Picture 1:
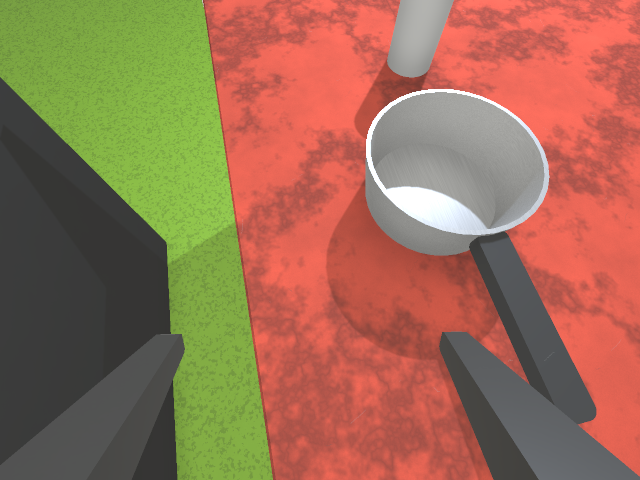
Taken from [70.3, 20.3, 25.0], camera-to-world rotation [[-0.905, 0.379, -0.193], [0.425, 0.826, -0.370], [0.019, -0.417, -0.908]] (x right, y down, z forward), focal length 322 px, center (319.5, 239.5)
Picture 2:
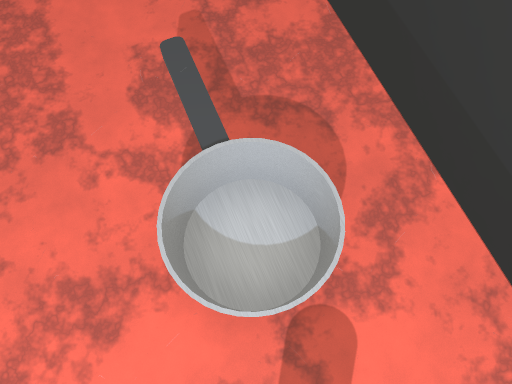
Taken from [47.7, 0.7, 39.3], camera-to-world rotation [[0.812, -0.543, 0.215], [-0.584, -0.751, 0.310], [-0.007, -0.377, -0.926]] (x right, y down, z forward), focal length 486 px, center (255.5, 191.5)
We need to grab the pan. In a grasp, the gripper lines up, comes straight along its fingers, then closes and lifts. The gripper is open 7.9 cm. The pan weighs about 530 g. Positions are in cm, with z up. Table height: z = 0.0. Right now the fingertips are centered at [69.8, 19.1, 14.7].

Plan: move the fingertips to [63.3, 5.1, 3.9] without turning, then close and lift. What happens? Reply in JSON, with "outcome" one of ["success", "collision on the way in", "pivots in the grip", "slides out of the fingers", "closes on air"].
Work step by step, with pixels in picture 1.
Open fingertips: [264, 160] and [362, 160]
Their height above the table: 3.9 cm
Way in: a finger hits the pan at [372, 172].
Answer: {"outcome": "collision on the way in"}

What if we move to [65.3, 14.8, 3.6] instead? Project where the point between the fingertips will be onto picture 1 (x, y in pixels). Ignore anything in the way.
[345, 275]

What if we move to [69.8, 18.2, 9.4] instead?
[305, 338]

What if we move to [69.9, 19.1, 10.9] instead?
[310, 353]

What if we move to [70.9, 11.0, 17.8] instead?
[169, 93]

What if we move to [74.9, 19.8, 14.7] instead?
[149, 450]

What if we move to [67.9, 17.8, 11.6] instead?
[340, 302]

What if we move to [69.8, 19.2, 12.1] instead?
[313, 353]
